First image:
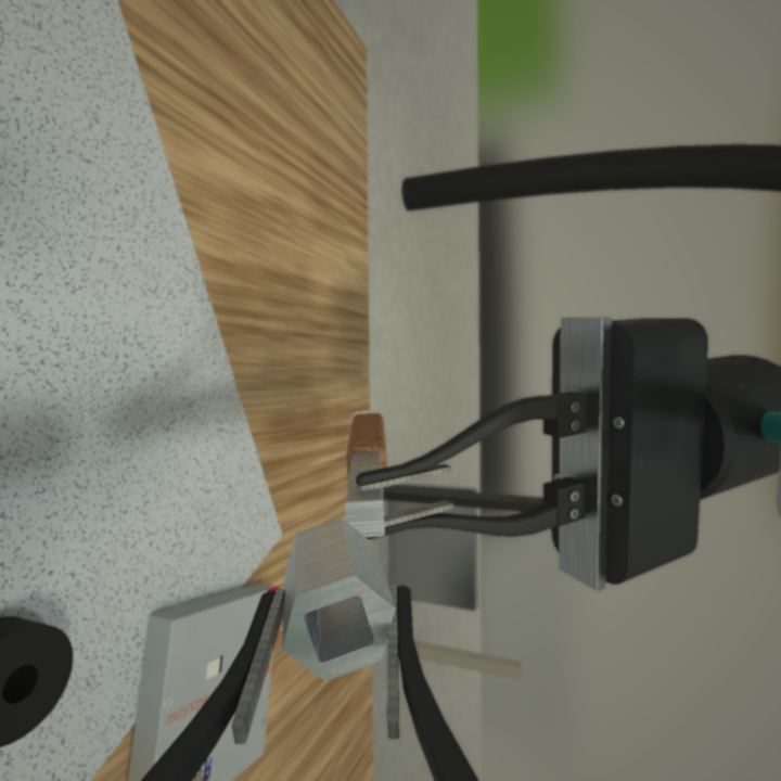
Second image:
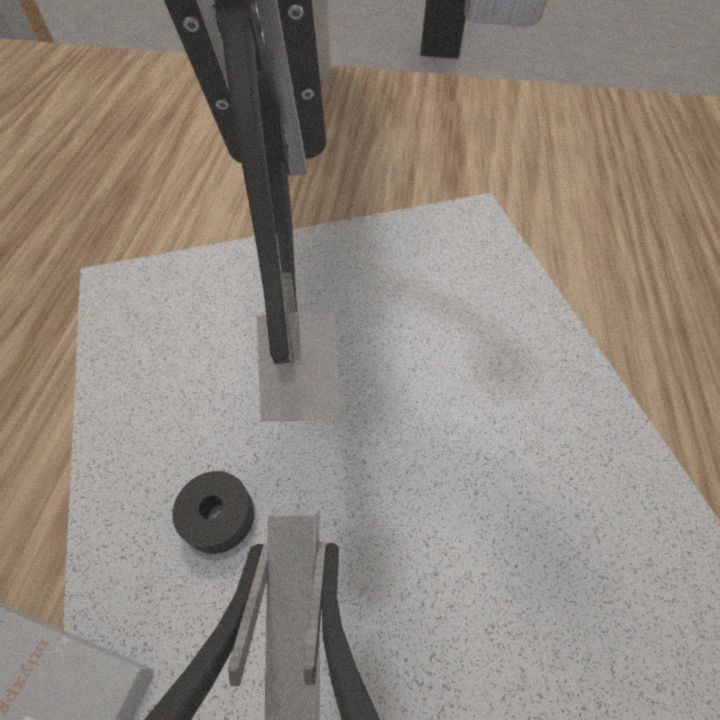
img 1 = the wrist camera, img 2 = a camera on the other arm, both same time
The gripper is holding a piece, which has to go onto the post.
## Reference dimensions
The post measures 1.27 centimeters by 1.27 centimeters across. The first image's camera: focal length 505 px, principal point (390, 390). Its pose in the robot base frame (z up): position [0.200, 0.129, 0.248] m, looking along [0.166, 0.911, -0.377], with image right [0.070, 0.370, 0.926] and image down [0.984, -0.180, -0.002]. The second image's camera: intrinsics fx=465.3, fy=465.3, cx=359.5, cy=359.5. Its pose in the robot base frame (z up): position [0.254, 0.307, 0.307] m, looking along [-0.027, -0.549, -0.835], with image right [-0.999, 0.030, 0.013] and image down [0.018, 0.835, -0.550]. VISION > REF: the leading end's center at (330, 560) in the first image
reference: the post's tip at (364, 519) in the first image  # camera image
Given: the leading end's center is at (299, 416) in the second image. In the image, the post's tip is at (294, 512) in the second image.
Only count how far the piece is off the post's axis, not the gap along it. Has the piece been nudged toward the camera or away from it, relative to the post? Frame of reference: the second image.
Away from it
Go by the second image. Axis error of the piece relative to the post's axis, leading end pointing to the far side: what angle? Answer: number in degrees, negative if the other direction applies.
8
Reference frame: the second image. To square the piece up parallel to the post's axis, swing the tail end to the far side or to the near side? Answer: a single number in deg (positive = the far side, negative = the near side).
8
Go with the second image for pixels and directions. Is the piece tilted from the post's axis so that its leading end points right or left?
Right
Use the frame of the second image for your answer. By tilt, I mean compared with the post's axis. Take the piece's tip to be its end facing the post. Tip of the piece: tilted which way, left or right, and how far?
3° to the right
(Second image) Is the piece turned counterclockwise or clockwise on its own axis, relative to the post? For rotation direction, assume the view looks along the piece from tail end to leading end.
Counterclockwise
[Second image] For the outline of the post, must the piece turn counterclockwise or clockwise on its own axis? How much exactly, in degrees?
13 deg clockwise
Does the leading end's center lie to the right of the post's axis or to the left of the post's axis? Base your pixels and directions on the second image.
Right
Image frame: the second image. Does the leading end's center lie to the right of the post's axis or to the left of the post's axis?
Right
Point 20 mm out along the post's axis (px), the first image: (363, 547)
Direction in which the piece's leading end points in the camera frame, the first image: [-0.18, -0.18, 0.97]
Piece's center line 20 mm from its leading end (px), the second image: (296, 351)
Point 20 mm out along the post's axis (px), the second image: (295, 438)
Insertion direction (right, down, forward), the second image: [0.02, 0.99, -0.17]
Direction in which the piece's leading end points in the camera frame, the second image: [0.05, 1.00, -0.02]
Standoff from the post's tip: 26.4 mm
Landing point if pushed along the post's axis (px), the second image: (298, 507)
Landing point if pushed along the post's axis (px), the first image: (337, 521)
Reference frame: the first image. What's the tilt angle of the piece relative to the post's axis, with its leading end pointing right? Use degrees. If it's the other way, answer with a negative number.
-9
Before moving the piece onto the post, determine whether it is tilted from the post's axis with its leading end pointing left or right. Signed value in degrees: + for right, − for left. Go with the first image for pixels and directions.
-9
